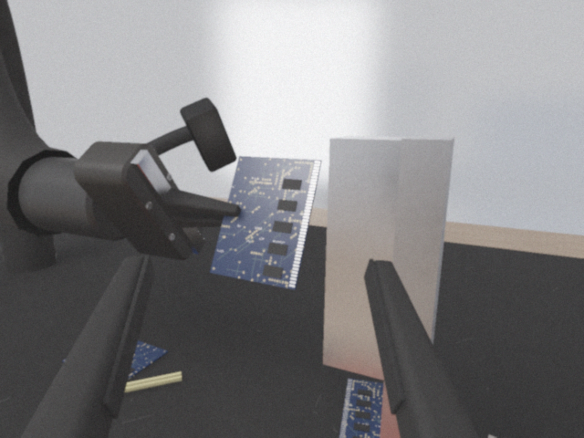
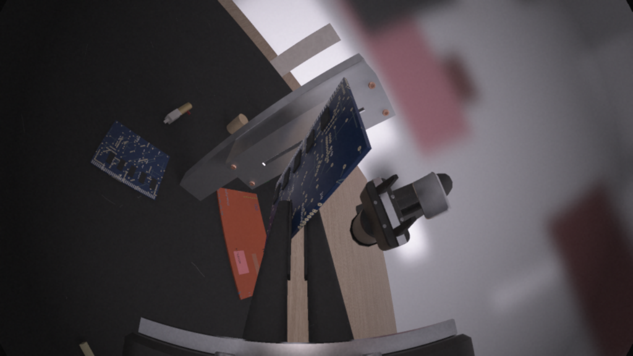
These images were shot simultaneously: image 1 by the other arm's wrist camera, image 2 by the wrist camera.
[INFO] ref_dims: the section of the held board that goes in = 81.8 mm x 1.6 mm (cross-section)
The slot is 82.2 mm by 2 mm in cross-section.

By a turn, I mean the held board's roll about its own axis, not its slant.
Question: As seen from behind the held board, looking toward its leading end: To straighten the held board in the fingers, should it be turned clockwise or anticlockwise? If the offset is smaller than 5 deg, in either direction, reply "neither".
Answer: anticlockwise
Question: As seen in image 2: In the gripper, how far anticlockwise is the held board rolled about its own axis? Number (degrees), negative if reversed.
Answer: -25.2
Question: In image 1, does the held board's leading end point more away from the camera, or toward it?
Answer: toward
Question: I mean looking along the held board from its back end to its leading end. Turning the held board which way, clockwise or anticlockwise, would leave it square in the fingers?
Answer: anticlockwise
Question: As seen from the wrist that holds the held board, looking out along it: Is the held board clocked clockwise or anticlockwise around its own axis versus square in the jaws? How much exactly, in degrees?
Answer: clockwise, 25.2 deg
